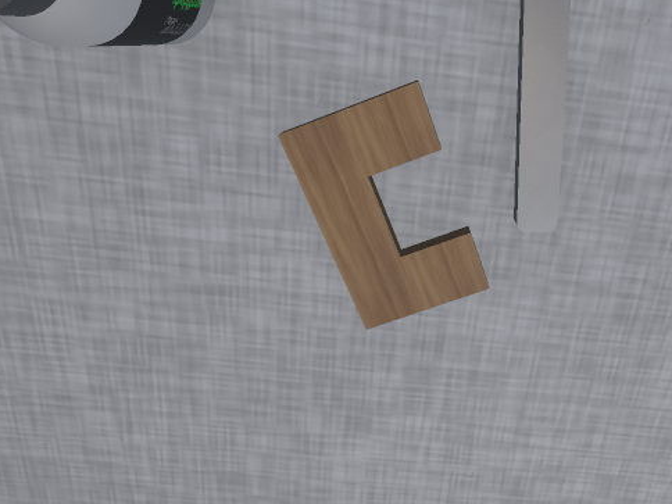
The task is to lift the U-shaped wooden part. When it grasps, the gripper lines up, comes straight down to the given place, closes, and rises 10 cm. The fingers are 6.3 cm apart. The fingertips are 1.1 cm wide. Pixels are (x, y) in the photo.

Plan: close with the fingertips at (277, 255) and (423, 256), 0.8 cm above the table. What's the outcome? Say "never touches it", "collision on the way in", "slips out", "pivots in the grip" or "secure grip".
collision on the way in
